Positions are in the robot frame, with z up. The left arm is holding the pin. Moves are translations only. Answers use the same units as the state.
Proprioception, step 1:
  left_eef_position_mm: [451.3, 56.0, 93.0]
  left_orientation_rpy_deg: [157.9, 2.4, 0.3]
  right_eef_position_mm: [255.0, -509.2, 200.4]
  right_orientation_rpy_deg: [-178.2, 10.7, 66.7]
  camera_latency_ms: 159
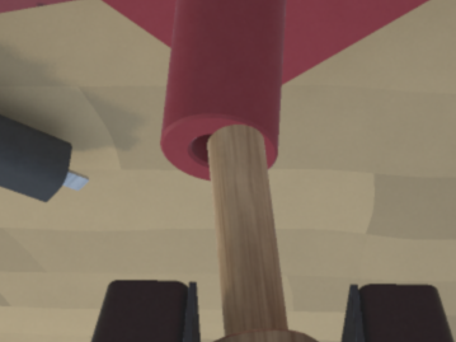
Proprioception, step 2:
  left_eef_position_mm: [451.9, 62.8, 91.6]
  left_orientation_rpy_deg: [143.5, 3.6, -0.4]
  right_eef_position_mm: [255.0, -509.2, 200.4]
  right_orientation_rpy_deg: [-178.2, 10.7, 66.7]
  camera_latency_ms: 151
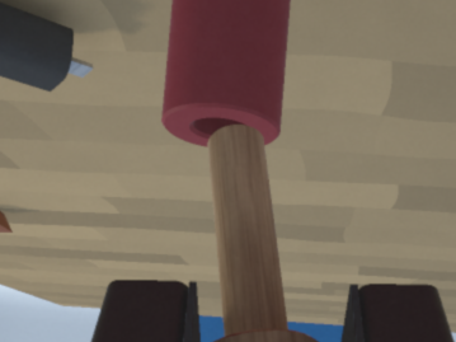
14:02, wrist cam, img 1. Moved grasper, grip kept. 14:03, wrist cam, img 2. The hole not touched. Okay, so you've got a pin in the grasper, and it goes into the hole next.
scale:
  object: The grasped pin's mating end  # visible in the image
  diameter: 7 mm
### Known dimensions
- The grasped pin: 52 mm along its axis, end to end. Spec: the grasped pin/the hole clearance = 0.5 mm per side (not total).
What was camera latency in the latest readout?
151 ms
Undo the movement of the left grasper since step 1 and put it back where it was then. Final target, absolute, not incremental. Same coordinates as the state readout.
[451.3, 56.0, 93.0]
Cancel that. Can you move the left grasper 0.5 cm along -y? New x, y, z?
[451.9, 57.8, 91.6]
